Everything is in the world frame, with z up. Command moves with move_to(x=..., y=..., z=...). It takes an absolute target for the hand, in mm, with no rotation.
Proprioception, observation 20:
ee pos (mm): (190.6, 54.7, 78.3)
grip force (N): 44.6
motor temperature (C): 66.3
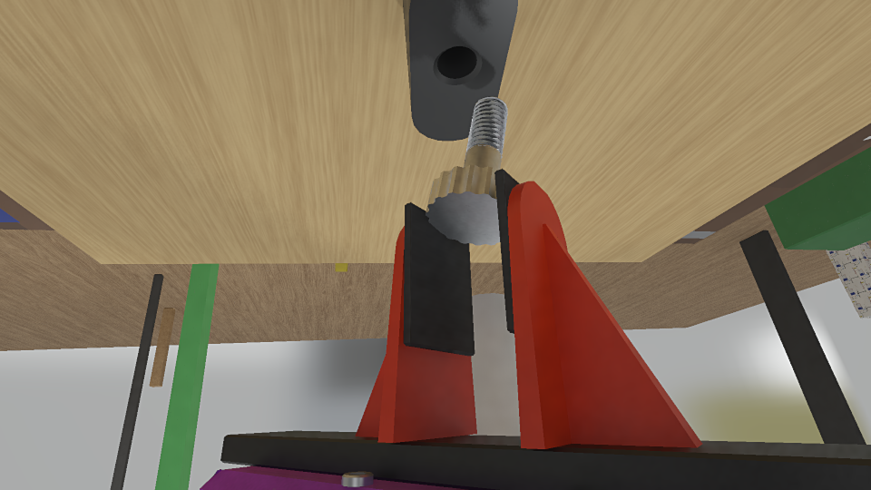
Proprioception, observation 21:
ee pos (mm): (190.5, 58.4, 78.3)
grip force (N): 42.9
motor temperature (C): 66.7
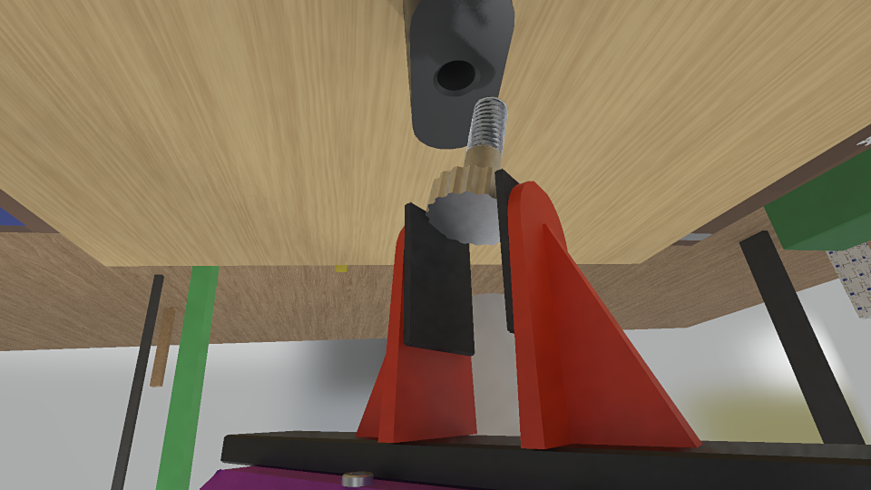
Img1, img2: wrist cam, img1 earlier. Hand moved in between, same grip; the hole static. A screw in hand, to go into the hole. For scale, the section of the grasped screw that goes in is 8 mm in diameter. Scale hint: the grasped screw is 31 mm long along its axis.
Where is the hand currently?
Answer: (190.5, 58.4, 78.3)
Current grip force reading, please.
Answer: 42.9 N
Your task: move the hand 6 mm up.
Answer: move_to(x=190.5, y=58.4, z=84.3)
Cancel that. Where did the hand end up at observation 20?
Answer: (190.6, 54.7, 78.3)
